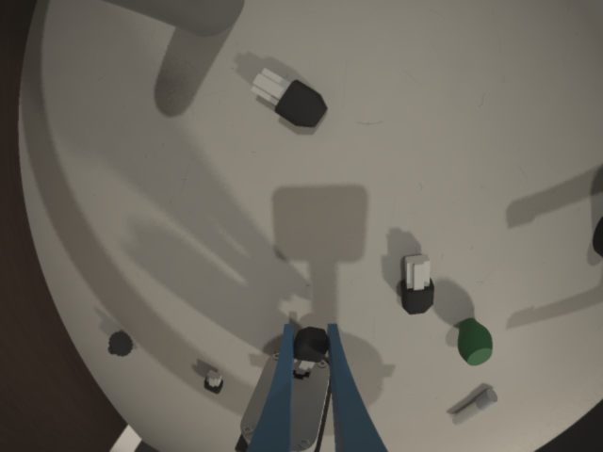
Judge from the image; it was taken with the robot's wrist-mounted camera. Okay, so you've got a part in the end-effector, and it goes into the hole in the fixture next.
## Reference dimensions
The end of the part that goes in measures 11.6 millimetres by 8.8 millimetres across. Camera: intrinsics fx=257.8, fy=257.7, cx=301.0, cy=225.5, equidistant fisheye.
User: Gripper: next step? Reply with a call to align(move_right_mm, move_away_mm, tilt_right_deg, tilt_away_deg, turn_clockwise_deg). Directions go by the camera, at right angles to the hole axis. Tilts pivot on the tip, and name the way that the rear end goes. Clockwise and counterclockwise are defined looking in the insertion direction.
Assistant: align(0.0, 0.0, -15, 2, 12)
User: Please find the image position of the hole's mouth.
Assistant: (300, 371)
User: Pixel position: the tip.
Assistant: (299, 366)
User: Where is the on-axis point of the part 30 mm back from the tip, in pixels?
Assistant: (315, 336)
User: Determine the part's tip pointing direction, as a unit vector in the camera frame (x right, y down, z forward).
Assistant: [-0.26, 0.88, 0.40]
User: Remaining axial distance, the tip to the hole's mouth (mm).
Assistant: 5 mm
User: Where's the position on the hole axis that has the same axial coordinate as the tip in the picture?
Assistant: (300, 366)
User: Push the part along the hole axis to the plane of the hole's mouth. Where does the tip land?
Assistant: (300, 371)
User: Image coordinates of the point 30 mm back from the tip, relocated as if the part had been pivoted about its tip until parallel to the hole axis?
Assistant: (299, 333)
